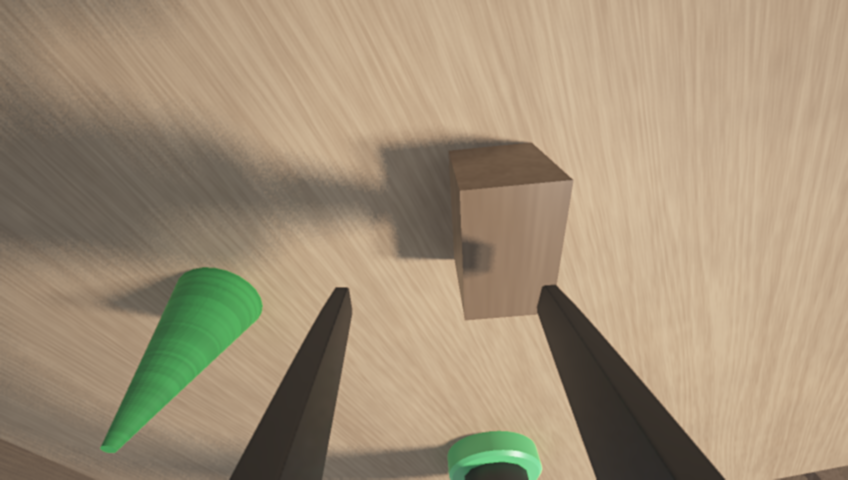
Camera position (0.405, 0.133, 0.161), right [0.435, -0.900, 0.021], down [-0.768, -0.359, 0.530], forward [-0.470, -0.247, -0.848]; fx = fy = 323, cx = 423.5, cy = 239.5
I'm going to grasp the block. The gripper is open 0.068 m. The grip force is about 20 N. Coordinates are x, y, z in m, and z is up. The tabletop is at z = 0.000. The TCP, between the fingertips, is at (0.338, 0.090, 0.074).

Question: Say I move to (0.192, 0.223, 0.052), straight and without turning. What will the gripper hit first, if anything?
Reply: The plastic cone

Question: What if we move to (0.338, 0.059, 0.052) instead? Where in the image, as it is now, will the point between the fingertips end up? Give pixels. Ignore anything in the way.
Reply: (504, 286)

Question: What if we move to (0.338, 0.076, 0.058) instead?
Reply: (473, 283)

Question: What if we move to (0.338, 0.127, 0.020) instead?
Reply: (366, 195)

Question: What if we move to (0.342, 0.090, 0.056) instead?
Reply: (446, 261)

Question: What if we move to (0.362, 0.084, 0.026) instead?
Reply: (474, 195)

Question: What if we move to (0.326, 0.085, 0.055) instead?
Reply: (439, 291)

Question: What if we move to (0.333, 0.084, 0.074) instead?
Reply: (452, 312)

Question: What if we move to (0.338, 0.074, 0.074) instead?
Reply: (483, 311)
